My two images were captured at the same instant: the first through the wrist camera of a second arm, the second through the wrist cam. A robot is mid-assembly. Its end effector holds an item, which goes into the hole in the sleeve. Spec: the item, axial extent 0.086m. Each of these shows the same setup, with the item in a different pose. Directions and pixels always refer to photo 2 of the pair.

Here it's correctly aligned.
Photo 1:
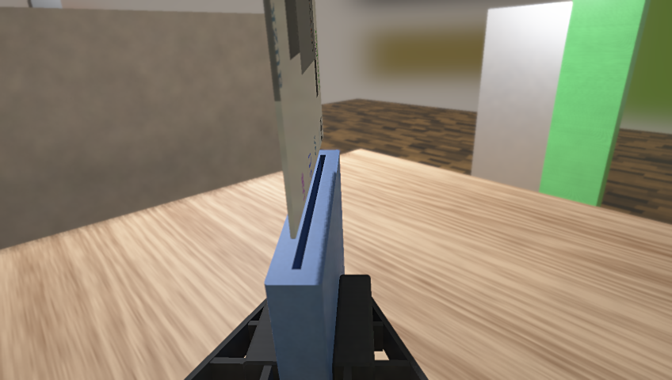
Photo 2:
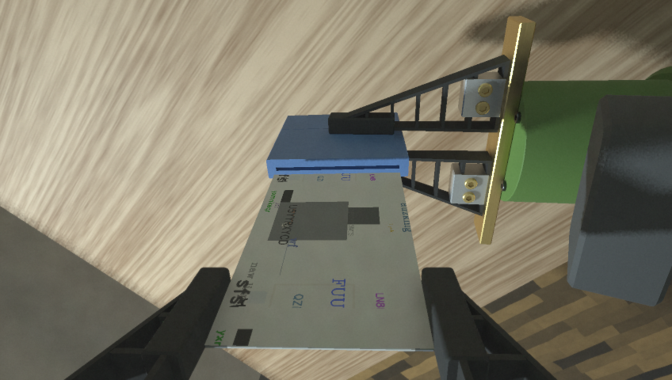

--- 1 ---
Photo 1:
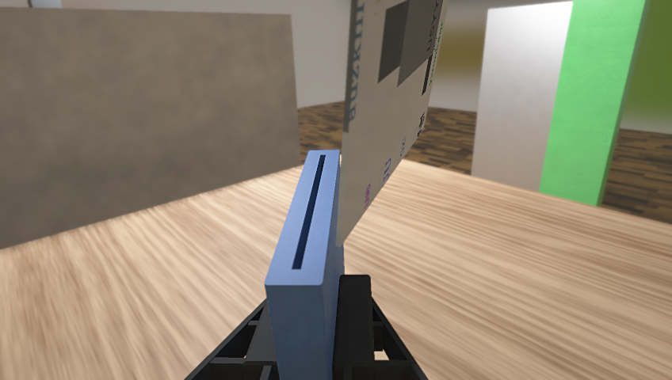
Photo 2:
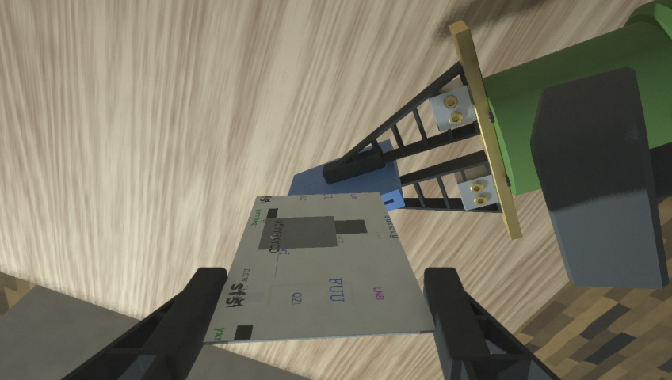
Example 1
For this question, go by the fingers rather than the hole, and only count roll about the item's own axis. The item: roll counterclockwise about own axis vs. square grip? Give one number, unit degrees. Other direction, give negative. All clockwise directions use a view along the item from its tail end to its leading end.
-1
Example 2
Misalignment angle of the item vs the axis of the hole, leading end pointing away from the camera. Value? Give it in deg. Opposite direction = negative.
10
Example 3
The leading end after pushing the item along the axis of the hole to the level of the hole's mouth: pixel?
[319, 190]

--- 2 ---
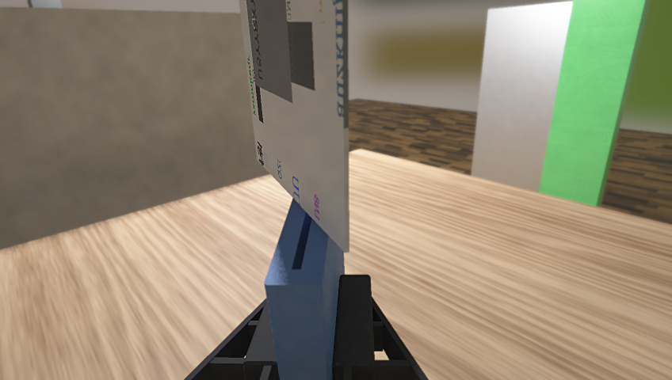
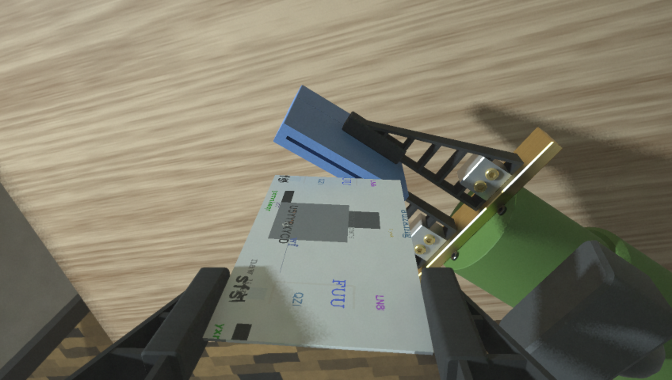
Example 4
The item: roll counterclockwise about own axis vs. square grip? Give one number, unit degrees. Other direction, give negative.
-4
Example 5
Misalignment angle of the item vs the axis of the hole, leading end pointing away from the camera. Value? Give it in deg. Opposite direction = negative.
2
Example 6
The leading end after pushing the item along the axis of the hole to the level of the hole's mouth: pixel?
[337, 177]

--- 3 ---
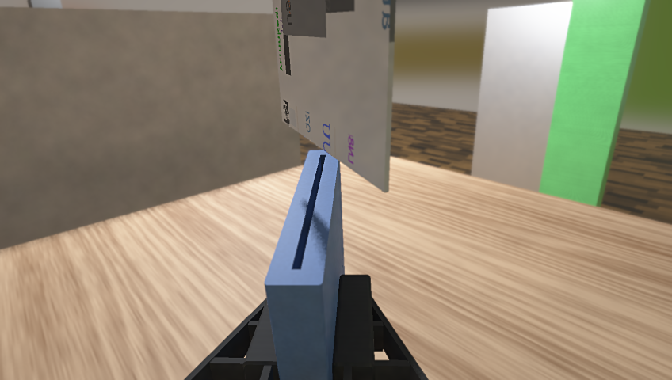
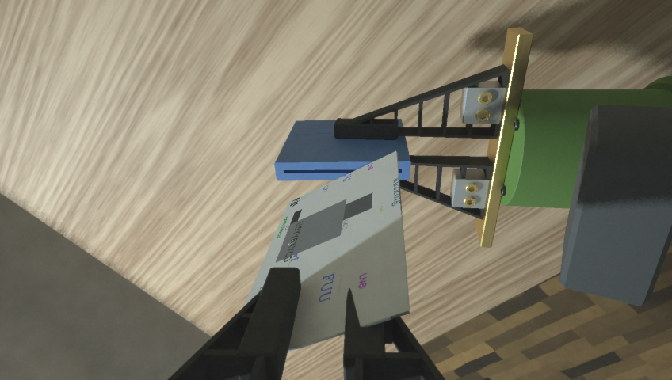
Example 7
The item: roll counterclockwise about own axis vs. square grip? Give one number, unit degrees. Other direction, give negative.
28
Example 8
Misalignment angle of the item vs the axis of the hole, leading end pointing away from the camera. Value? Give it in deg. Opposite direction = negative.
1
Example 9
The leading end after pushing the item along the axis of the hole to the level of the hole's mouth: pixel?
[341, 166]

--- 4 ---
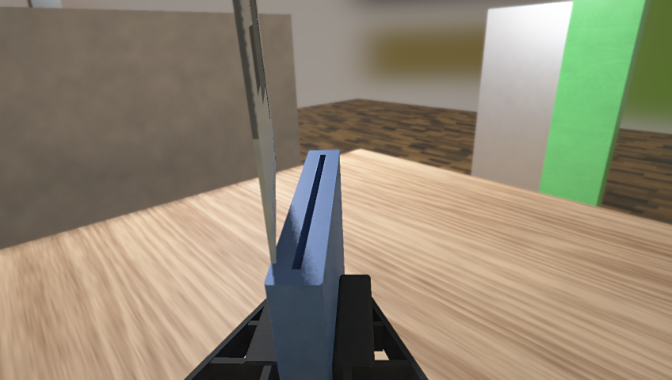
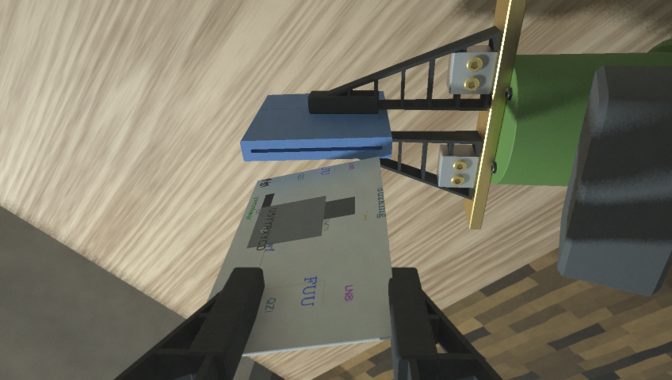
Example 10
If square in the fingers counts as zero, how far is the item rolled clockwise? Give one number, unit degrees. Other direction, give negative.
-11
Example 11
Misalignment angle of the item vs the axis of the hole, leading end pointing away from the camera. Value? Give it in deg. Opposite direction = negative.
0
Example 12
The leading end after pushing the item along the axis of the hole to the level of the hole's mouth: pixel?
[316, 169]
